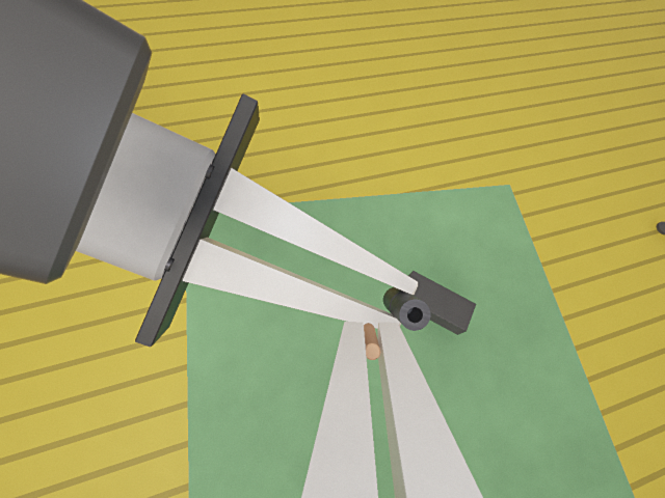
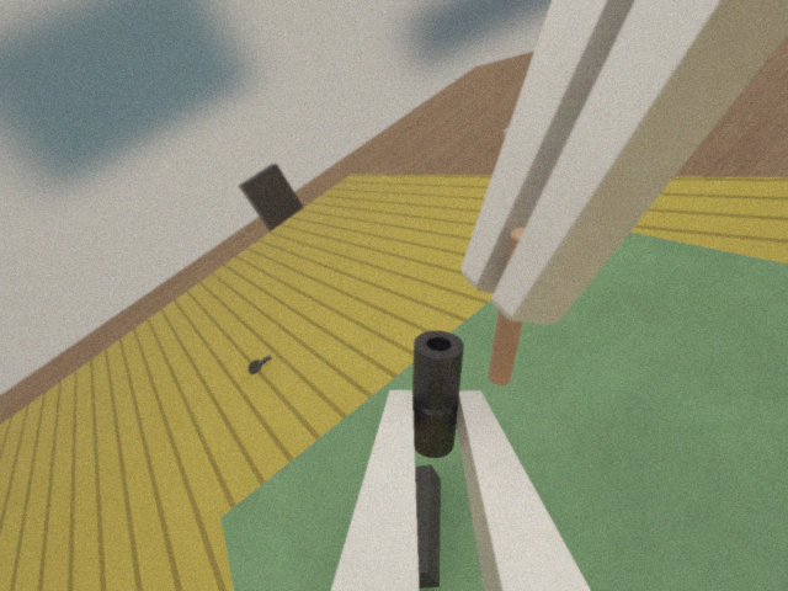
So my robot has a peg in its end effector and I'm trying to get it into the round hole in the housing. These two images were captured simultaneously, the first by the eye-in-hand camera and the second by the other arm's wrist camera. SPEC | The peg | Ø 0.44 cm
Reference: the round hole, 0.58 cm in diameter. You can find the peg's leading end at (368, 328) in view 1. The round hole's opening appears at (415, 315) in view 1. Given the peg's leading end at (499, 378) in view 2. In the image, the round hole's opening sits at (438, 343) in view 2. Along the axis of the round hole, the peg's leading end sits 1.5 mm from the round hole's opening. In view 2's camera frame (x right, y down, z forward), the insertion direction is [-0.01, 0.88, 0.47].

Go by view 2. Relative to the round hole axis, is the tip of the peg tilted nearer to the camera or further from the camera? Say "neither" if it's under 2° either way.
Further

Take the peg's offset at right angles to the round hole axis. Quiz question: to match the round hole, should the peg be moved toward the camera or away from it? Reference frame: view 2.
Away from it
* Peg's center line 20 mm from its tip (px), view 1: (370, 341)
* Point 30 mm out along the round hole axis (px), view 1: (445, 339)
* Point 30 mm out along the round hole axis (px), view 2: (447, 217)
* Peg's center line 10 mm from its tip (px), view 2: (505, 340)
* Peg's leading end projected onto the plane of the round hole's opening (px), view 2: (498, 384)
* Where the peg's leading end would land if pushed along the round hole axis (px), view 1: (367, 327)

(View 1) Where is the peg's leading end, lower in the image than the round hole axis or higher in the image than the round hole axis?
Lower

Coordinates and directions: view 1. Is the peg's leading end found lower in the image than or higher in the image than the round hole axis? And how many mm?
4.4 mm lower
